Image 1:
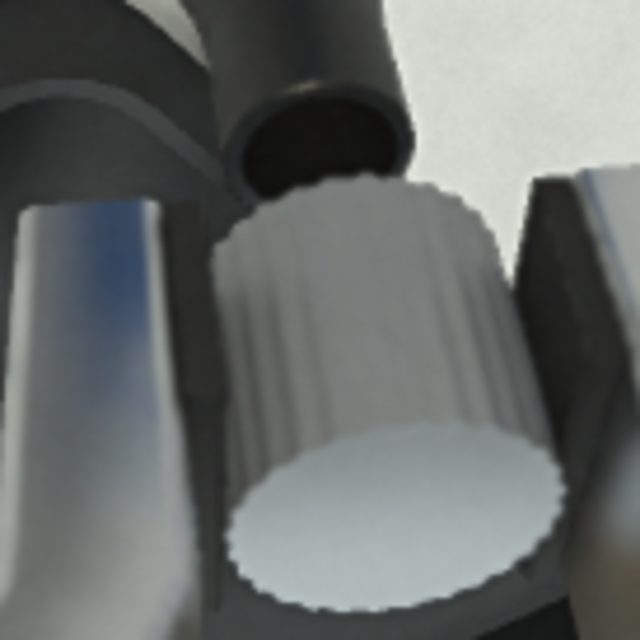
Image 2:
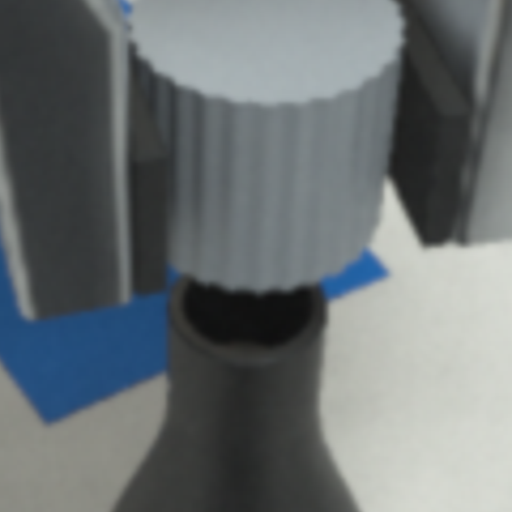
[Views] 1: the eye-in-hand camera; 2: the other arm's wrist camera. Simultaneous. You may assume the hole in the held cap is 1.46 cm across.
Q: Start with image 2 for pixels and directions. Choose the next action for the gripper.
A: It's lined up and straight, so guide it straight on.

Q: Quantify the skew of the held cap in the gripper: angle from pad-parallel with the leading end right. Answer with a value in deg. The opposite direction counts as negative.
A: 0

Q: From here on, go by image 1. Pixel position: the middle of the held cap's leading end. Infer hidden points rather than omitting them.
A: (350, 284)

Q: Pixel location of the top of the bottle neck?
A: (320, 156)

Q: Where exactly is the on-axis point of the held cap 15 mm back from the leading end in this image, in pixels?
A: (387, 474)

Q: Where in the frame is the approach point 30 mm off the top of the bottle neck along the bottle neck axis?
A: (392, 520)

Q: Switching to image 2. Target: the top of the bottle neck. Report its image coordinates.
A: (248, 303)

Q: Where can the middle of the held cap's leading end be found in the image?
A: (256, 203)

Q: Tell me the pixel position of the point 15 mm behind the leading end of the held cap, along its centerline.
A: (263, 56)

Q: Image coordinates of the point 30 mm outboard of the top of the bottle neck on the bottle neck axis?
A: (261, 21)

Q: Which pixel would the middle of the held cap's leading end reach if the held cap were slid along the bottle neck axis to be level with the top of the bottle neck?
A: (251, 304)

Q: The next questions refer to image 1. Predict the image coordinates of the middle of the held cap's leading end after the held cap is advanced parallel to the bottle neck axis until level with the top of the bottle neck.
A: (324, 158)
